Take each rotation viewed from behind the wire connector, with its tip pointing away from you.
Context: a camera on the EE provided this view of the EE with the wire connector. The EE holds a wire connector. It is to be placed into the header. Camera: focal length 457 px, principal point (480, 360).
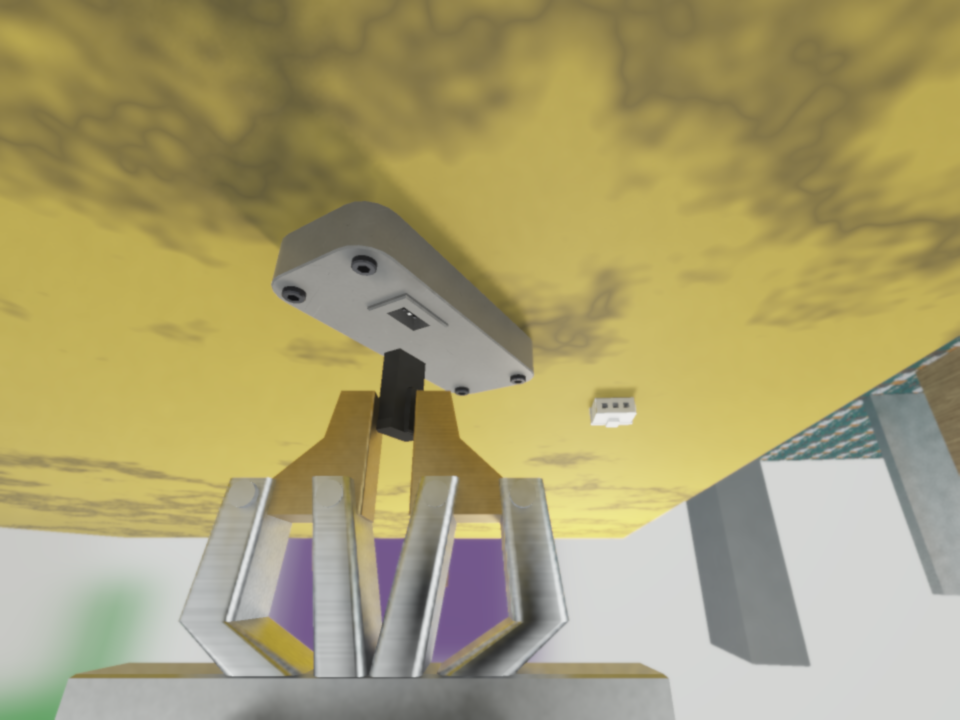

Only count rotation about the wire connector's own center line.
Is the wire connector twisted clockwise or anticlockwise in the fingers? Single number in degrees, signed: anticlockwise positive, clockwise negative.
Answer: 31.2
